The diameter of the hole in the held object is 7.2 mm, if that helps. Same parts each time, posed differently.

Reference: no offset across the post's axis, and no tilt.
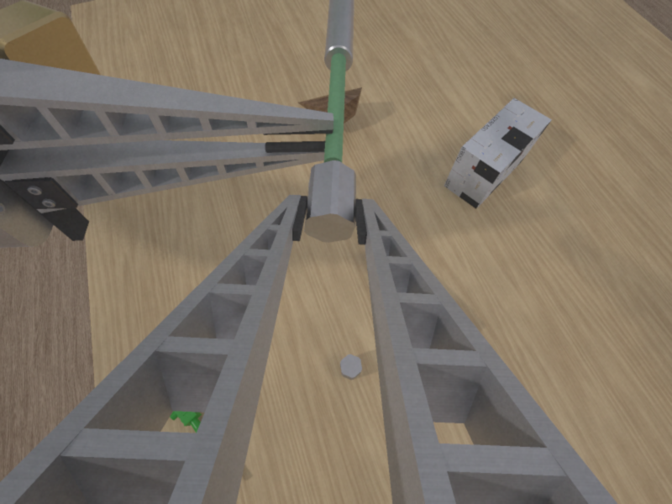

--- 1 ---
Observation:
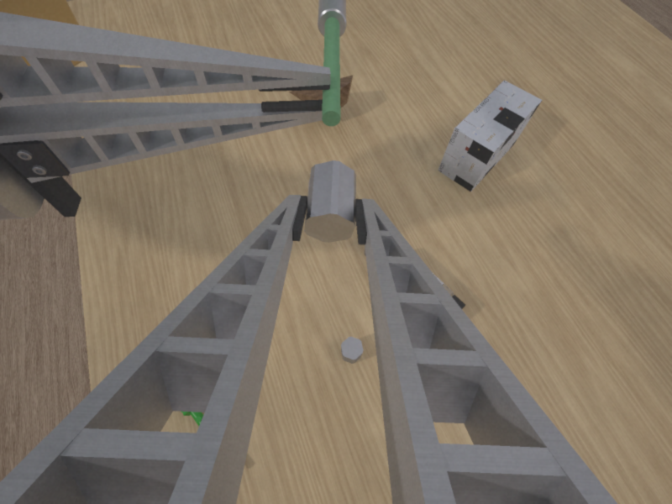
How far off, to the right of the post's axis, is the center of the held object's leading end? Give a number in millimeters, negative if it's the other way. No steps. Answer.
1
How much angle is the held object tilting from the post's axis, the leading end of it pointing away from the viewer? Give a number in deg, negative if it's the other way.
-1
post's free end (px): (331, 118)
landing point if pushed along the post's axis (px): (332, 139)
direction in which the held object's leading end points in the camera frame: [0.04, -0.87, 0.49]

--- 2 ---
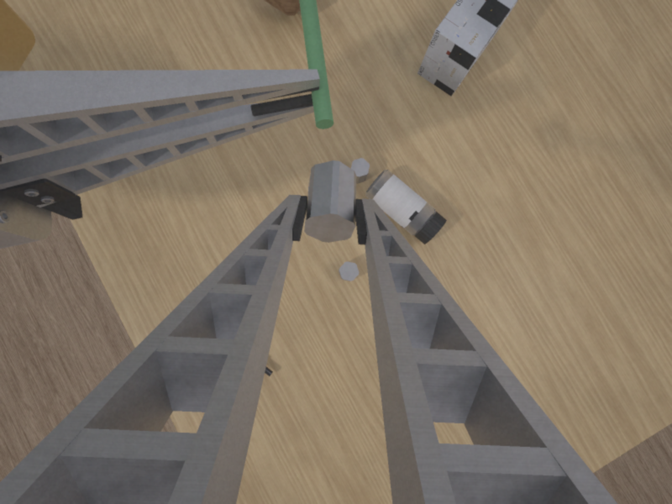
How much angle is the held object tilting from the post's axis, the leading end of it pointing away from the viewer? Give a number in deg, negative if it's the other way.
20
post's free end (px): (324, 124)
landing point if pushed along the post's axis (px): (324, 122)
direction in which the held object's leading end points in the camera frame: [0.04, -0.87, 0.49]

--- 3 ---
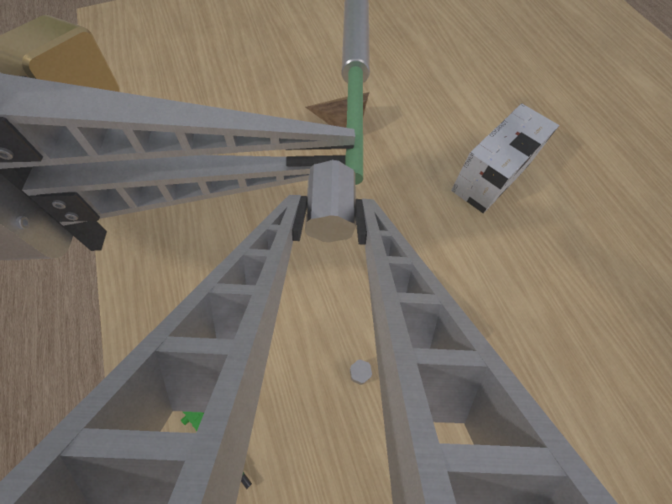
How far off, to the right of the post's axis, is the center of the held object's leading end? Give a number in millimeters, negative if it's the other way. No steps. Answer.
-8
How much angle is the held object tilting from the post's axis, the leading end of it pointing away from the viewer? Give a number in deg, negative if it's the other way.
-2
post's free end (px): (354, 178)
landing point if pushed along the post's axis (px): (331, 170)
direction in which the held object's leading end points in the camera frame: [0.01, -0.89, 0.46]

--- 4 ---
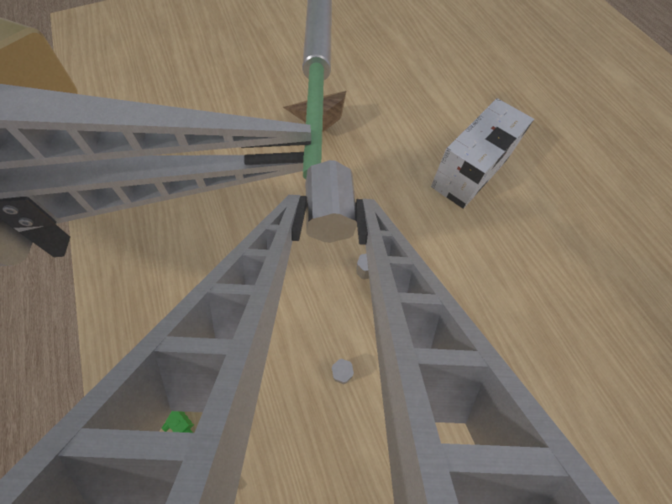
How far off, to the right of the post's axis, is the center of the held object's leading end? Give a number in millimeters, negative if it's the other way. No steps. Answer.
6
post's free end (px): (311, 175)
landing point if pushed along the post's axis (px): (328, 171)
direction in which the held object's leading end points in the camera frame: [-0.06, -0.87, 0.49]
